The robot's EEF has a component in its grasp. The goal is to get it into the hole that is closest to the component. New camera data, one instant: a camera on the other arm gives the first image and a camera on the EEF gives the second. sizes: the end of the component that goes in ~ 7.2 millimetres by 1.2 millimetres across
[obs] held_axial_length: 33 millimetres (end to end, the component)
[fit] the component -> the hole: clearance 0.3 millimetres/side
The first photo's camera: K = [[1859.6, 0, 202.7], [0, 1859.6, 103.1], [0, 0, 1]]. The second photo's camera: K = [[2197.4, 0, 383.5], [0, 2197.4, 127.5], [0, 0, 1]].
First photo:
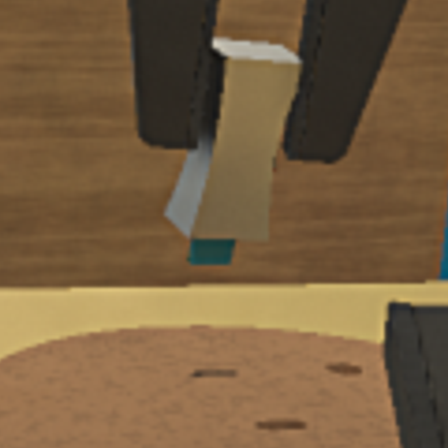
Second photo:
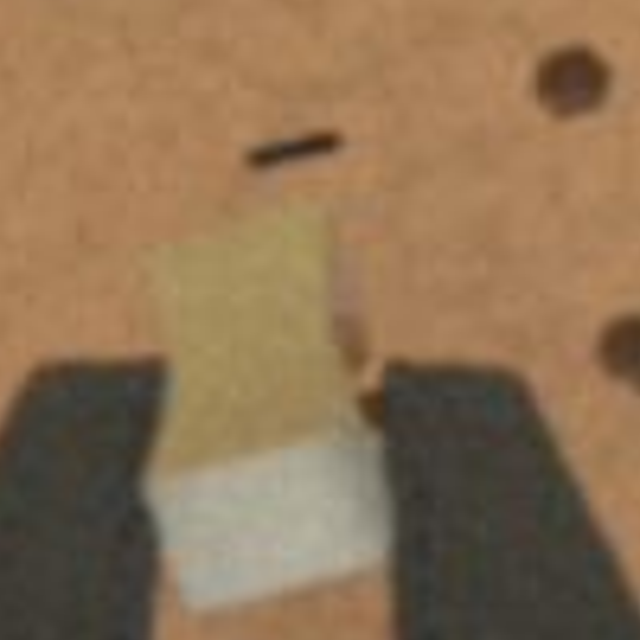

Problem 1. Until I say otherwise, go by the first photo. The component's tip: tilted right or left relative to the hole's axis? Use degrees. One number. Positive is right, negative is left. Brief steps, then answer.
Tip at [208, 263]
30 mm back along its center line: [249, 71]
If it were straight, that would be at [228, 64]
The difference has a component of 22.0 px right
At about 6.88 px/mm, that's 22.0 / 6.88 = 3.2 mm
Its back end leans asin(3.2 / 30) = 6° that way, so its tip points left
=> -6

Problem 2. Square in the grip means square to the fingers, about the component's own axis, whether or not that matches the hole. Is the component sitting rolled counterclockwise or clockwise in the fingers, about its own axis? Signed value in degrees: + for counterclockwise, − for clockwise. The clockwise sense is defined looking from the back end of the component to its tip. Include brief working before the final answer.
Across its tip, its midline runs from [187, 262] to [229, 264]
Square in the fingers, that would run from [185, 260] to [231, 267]
So it's rolled about 17° counterclockwise
=> 17

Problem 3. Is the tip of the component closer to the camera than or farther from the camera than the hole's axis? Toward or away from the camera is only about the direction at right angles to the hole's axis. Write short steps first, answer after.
The first photo: tip at [208, 263], hole at [214, 373]
The second photo: tip at [250, 239], hole at [293, 149]
Let g be the gap along the axis, d the offset away from the first photo's camera, and s the offset to the right in the first photo
s ≈ -2.5 mm
In the first photo it looks 16.0 mm out along the axis: 0.96 g + 0.29 d = 16.0
In the second photo it looks 6.5 mm out along the axis: 0.33 g - 0.94 d + 0.11 s = 6.5
Solving: g = 17.0 mm, d = -1.2 mm
=> Closer

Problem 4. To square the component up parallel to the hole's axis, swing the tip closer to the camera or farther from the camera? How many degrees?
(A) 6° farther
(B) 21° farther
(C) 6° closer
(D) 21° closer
C
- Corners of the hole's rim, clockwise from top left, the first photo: [188, 372], [235, 370], [240, 374], [193, 376]
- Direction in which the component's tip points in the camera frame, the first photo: [-0.20, 0.95, 0.26]
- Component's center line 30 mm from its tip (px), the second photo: [273, 487]
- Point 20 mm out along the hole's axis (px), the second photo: [287, 245]
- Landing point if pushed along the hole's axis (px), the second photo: [259, 158]
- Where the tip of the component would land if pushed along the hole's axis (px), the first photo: [197, 374]
